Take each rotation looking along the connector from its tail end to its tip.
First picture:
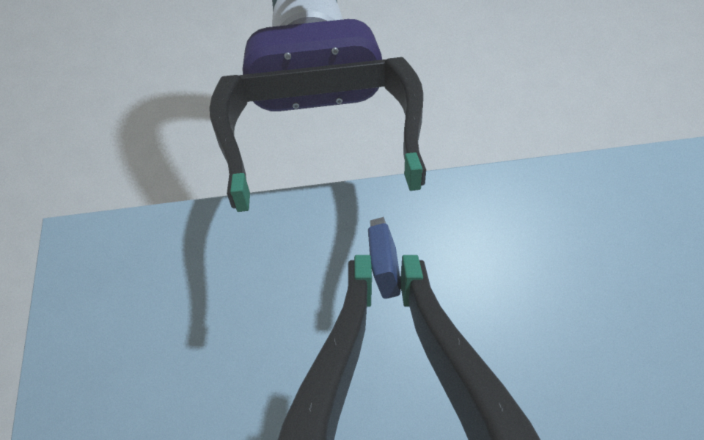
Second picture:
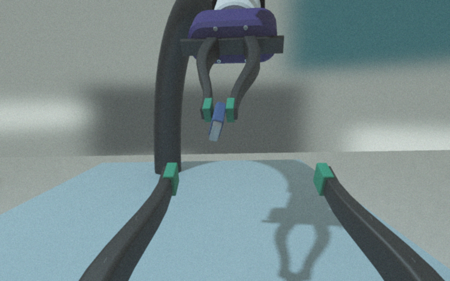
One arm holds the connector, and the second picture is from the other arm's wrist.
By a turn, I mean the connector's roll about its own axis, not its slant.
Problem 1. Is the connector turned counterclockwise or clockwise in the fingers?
counterclockwise
